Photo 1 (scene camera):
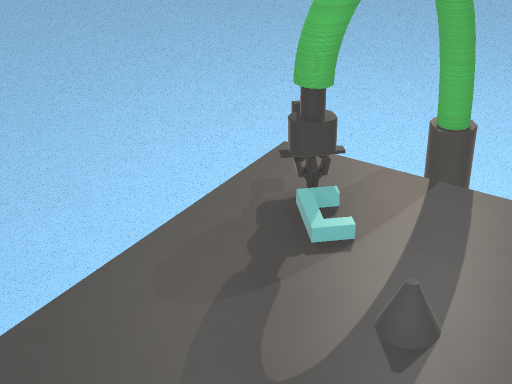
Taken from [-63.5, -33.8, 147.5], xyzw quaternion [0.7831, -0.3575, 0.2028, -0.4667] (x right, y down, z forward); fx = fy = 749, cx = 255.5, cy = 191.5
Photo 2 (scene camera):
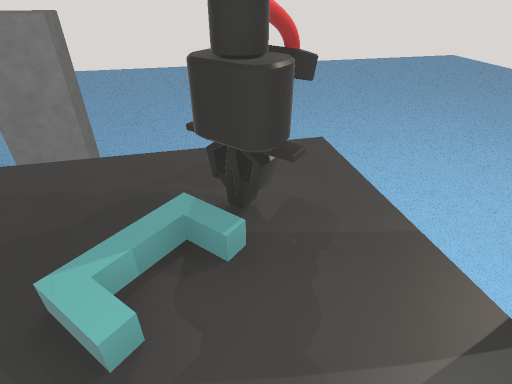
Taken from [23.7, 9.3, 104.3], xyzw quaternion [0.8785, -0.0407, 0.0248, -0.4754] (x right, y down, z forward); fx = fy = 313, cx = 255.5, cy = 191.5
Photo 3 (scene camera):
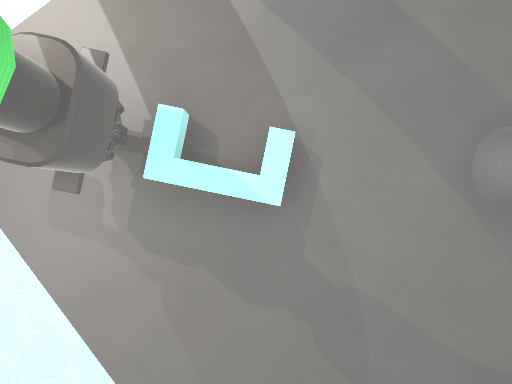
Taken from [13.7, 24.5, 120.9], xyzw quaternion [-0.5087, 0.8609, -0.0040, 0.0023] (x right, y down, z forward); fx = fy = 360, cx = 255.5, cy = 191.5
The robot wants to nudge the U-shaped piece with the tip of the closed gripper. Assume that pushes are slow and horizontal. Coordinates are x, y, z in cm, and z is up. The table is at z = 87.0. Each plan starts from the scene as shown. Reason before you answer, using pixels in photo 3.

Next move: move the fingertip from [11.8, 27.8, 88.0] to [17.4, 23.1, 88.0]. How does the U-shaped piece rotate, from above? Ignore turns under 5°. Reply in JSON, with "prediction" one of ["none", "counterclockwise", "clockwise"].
Center of mass: [218, 165]
Path: [233, 230] to [249, 152]
Looking along the push, its line passes 2.5 cm right of the center of mass.
Pushing on the right turns it counterclockwise.
Answer: {"prediction": "counterclockwise"}

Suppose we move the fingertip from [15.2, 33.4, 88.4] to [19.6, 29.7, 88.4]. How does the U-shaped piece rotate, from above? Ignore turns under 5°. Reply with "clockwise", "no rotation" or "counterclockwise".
Center of mass: [218, 165]
Path: [161, 228] to [174, 165]
Looking along the push, its line passes 3.9 cm left of the center of mass.
Pushing on the left turns it clockwise.
Answer: clockwise

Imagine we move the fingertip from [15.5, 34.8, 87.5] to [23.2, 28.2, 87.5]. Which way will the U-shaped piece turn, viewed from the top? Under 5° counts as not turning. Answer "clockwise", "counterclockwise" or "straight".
Center of mass: [218, 165]
Path: [149, 231] to [171, 125]
Looking along the push, its line passes 5.2 cm left of the center of mass.
Pushing on the left turns it clockwise.
Answer: clockwise
